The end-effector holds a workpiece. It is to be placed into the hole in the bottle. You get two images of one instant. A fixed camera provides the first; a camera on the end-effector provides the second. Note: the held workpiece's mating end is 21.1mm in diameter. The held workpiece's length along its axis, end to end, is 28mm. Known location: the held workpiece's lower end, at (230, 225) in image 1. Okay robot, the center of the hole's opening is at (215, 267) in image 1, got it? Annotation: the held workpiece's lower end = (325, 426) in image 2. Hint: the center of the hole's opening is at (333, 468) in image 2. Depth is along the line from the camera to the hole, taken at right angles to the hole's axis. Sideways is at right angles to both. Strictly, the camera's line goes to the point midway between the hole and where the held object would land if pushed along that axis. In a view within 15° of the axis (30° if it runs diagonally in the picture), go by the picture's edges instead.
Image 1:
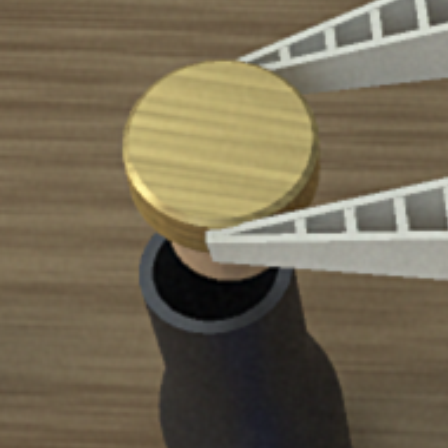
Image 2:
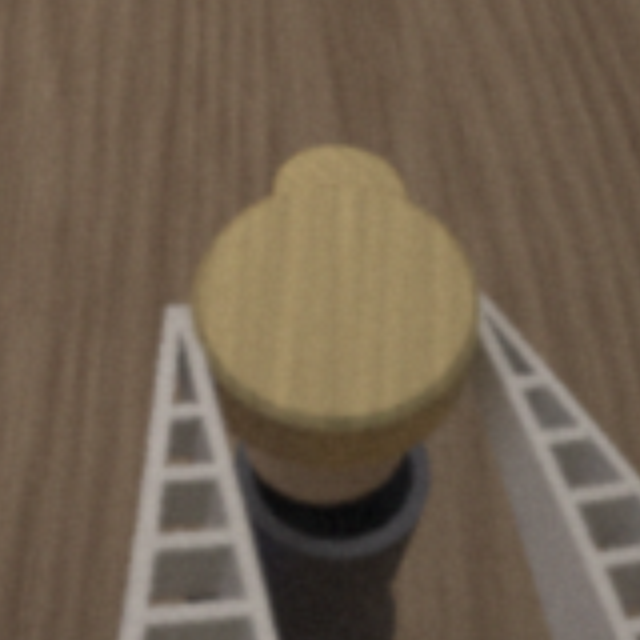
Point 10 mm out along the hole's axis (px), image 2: (344, 426)
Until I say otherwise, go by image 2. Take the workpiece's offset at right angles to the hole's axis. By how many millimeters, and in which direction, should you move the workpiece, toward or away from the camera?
6.2 mm away from the camera
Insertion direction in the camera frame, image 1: [0.03, 0.53, 0.84]
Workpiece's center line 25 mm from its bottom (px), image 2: (335, 308)
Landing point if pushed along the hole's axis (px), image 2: (306, 504)
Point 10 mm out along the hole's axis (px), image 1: (207, 234)
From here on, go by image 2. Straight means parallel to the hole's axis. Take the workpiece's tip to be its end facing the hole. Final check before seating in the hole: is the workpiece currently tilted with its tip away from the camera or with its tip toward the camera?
It is tilted with its tip 6° away from the camera.
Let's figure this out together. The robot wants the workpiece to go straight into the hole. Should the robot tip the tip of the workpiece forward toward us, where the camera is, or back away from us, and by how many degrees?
Forward toward us, 6 degrees.
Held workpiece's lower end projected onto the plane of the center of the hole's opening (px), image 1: (244, 286)
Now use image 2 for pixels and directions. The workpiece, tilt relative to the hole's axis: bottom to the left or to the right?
Right
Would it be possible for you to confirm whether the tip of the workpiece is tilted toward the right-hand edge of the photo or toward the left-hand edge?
It is tilted toward the right-hand edge.
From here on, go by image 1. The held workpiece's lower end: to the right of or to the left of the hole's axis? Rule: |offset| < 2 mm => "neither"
Right
